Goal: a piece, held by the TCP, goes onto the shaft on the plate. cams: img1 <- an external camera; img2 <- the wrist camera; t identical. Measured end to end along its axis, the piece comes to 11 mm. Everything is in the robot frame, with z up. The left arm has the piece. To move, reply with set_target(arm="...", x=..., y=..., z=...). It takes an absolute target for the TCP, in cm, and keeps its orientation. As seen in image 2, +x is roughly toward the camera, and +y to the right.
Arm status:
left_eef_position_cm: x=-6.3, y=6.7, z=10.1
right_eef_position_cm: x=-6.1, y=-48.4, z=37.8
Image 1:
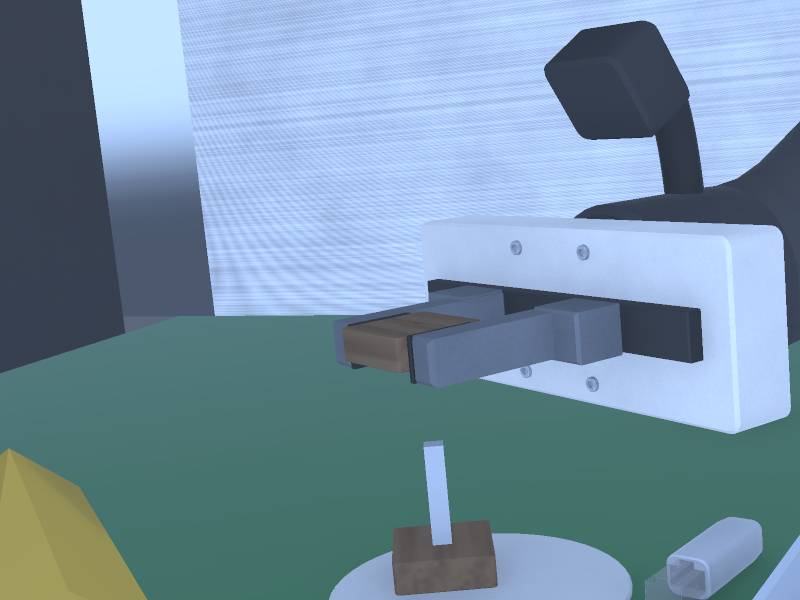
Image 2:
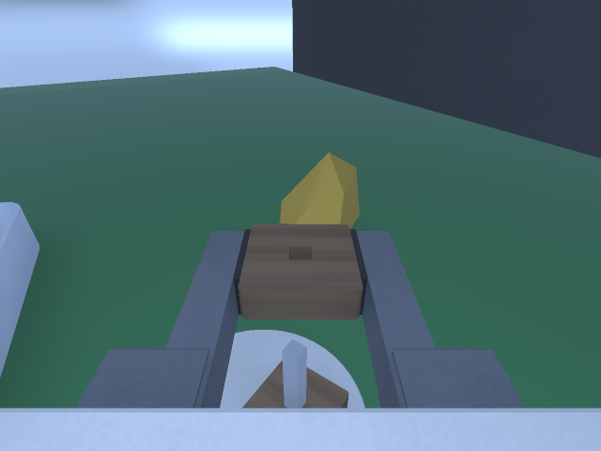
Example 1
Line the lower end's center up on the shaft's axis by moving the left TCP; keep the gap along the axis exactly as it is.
set_target(arm="left", x=-6.0, y=6.5, z=10.1)
